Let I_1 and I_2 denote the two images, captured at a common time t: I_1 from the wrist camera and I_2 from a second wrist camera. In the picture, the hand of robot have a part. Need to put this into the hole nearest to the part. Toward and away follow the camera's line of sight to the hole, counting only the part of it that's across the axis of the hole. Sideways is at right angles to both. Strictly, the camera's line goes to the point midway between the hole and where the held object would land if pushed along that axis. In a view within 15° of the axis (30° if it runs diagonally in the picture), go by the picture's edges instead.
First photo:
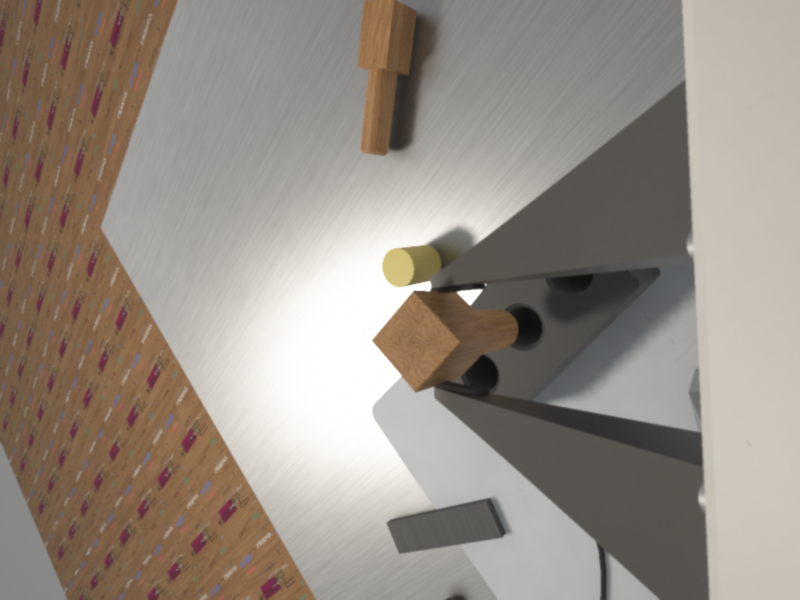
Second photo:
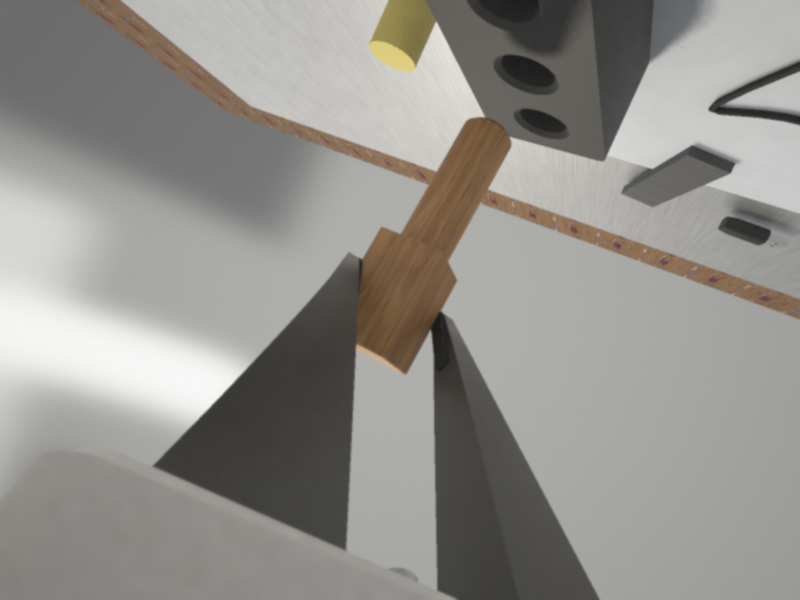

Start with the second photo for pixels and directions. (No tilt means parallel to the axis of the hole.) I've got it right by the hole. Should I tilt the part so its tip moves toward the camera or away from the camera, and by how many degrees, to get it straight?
Tip toward the camera, 11°

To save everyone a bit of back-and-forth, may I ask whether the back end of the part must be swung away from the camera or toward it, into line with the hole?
Away

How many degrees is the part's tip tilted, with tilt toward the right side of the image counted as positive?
5°

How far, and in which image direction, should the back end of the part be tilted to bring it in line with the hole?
5° to the right

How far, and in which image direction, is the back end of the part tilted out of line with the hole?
5° to the left

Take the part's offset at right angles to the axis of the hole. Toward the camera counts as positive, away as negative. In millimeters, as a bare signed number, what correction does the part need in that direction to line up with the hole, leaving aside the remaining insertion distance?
-1.0

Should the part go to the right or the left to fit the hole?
It should go to the right.
